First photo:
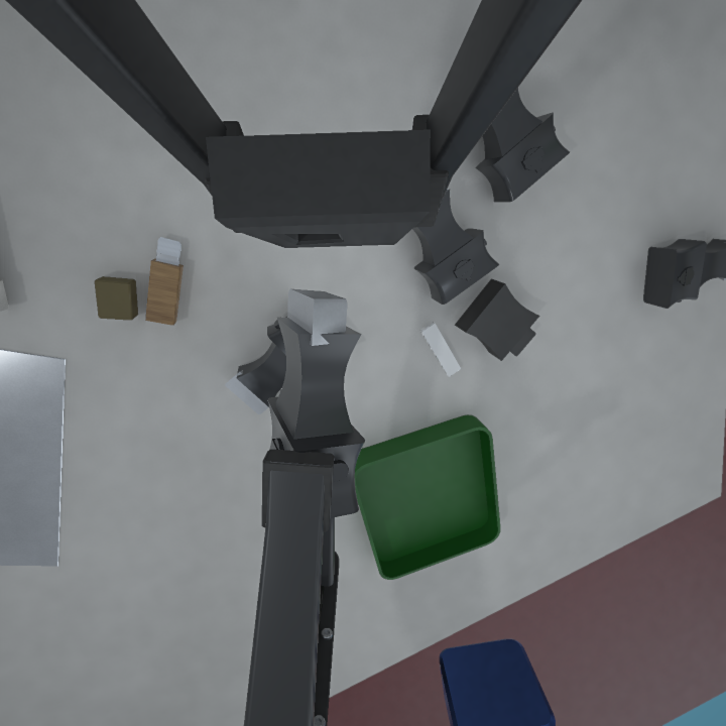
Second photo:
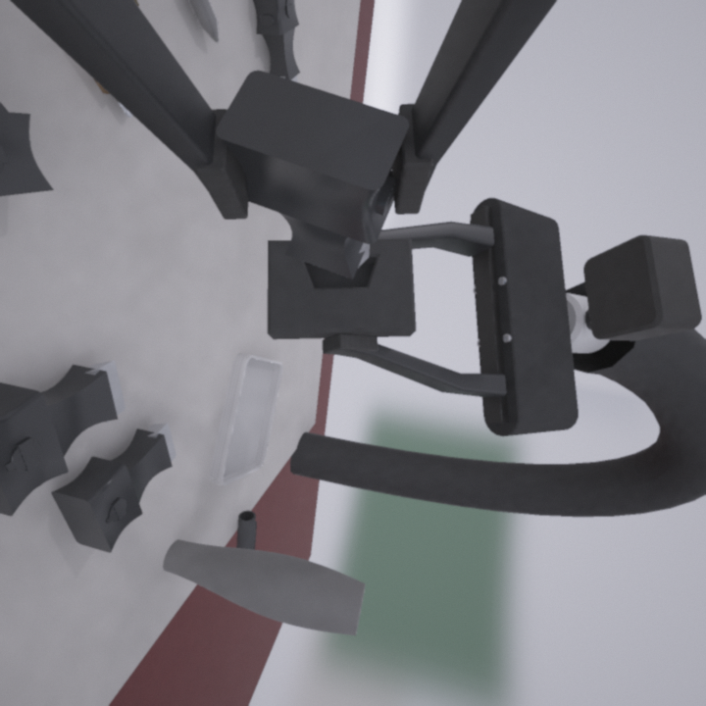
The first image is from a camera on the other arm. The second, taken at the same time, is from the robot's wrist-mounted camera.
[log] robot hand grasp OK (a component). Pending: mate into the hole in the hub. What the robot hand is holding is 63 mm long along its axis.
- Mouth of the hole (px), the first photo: (313, 239)
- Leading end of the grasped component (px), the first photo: (317, 294)
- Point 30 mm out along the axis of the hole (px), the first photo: (319, 345)
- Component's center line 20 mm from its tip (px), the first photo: (314, 359)
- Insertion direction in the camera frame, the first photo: [-0.03, -0.97, -0.22]
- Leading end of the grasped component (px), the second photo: (329, 257)
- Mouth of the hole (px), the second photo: (340, 271)
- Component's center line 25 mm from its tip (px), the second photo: (325, 221)
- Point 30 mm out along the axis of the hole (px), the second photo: (340, 242)
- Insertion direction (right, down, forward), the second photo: [-0.04, 0.13, 0.99]
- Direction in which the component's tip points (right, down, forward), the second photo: [0.00, 0.24, 0.97]
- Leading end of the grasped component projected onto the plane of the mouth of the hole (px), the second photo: (330, 271)
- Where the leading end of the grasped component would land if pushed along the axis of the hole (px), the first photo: (314, 240)
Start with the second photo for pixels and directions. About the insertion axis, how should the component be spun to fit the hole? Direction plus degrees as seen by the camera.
CCW 24°
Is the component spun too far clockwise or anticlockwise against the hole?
clockwise
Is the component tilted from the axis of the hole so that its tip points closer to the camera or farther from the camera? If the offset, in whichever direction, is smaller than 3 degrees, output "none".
Closer
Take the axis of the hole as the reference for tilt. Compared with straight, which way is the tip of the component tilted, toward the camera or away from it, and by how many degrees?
Toward the camera, 6°
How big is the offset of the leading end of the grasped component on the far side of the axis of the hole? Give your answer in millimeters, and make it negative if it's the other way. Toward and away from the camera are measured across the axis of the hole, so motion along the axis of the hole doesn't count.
0
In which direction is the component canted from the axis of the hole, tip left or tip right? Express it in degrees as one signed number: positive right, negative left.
+2
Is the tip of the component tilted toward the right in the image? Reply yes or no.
yes
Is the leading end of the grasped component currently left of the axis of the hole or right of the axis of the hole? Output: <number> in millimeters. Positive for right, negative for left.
-4
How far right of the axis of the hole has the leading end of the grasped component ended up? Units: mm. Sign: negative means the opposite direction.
-4
